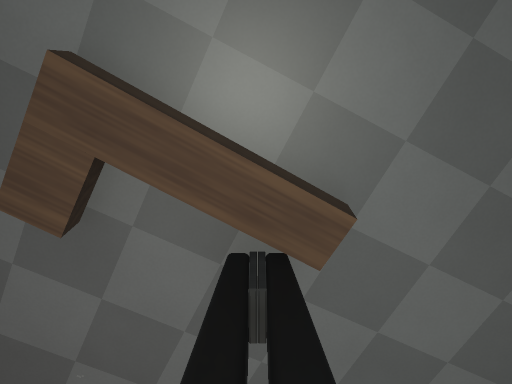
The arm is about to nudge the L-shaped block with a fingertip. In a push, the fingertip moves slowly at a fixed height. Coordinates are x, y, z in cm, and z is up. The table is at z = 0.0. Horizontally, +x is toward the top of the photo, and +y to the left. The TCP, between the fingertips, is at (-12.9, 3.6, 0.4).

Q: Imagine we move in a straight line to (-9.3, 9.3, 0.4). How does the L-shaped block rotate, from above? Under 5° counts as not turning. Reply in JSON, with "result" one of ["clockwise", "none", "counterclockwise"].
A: {"result": "clockwise"}
